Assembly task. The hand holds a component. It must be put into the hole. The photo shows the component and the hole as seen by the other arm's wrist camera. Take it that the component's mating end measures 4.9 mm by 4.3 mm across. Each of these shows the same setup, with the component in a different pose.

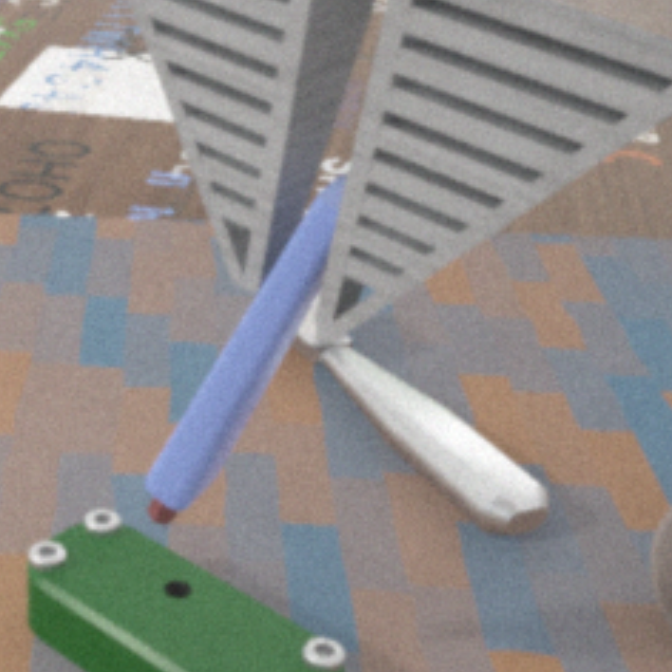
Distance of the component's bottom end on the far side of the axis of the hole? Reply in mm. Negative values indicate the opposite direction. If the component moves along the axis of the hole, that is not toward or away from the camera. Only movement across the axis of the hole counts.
-5.5
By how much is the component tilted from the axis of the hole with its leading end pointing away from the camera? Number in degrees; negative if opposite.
13
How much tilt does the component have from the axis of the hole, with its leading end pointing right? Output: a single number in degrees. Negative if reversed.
-17
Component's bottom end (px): (160, 514)

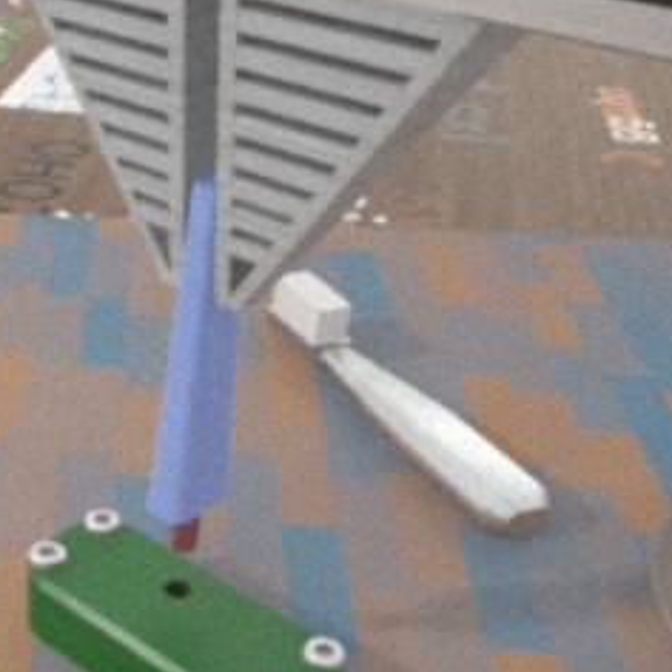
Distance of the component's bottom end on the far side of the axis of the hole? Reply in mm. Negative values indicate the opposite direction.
0.0
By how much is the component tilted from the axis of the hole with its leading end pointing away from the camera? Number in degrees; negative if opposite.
0
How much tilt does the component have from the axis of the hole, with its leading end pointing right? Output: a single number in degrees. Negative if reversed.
0
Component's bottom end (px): (182, 546)

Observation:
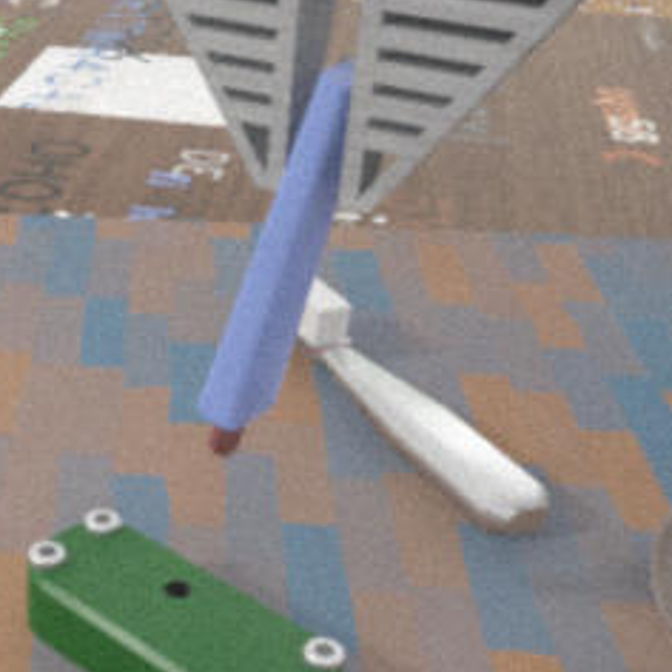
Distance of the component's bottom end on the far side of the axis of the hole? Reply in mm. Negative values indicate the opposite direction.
6.8
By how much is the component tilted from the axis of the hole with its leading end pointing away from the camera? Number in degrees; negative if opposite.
7
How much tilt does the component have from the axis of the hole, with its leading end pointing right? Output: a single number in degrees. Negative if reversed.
-9
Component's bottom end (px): (221, 448)

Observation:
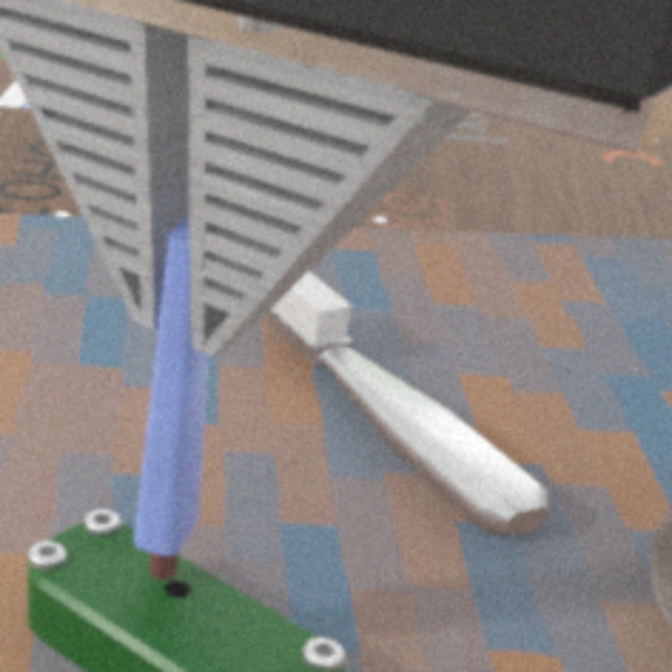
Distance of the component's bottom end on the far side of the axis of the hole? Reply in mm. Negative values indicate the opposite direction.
2.1
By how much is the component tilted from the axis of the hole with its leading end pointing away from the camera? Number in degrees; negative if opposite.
1
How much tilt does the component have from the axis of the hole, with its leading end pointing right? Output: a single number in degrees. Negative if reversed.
1
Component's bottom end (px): (163, 572)

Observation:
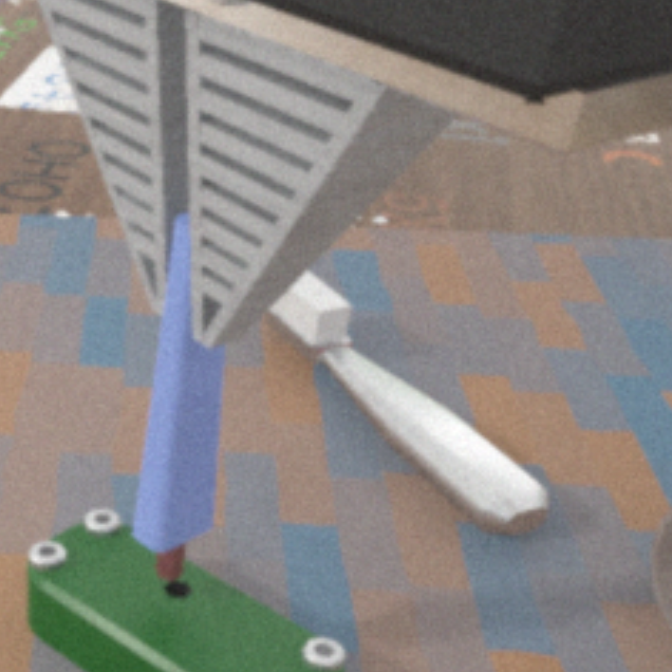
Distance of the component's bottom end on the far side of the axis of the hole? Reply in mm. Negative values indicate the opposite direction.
-1.9
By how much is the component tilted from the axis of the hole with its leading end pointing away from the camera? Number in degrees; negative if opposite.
0
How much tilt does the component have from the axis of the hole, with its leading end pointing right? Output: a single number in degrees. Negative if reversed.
0
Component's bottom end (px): (168, 573)

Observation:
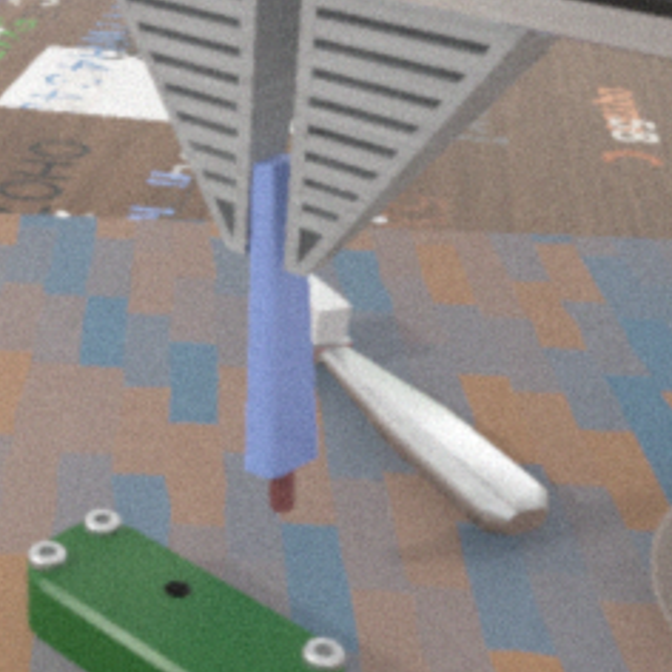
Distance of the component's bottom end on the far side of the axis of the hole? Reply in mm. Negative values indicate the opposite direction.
26.4
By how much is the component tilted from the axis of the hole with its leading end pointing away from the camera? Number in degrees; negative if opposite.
-7
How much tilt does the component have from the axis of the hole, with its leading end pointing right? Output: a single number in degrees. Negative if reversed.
9
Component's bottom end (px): (282, 507)

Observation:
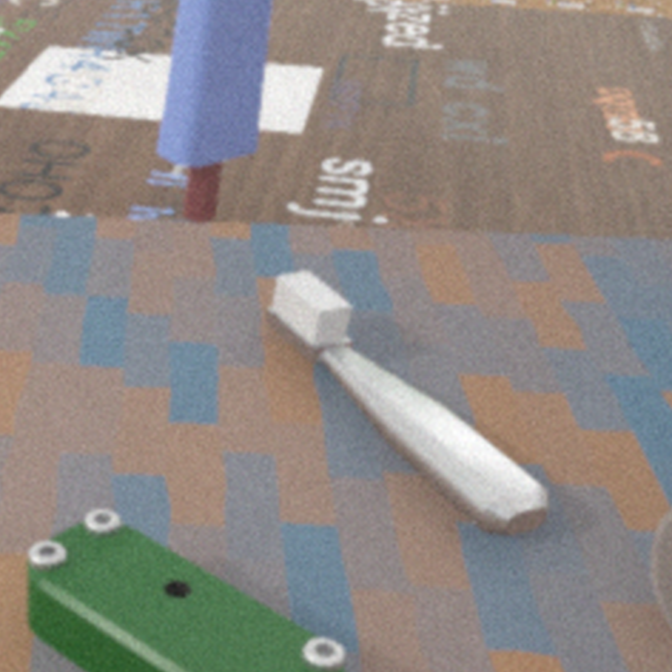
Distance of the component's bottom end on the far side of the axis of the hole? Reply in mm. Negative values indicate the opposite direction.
2.7
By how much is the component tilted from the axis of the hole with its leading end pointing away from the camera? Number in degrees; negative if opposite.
1
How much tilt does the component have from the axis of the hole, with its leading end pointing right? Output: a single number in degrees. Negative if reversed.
-2
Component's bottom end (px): (198, 216)

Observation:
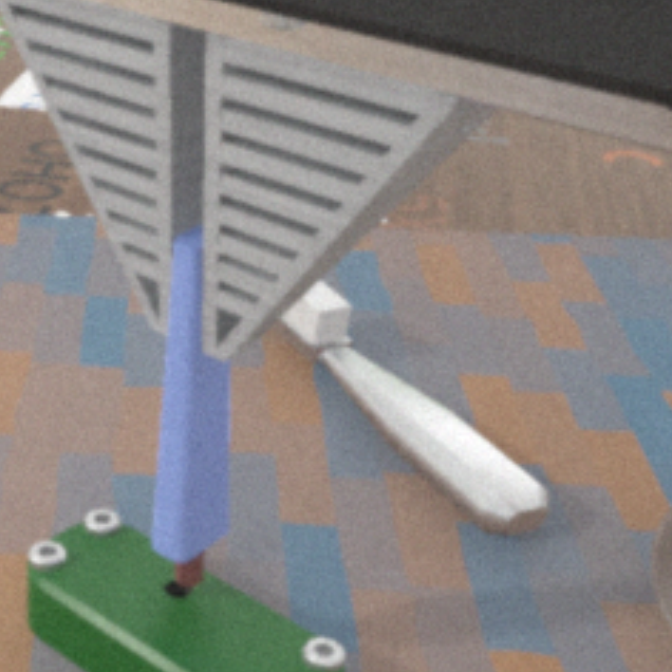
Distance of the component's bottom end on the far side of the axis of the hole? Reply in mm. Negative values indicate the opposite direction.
-0.3
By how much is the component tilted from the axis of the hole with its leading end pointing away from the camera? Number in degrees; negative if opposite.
2
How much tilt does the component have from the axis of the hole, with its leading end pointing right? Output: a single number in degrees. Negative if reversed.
3
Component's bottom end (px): (189, 579)
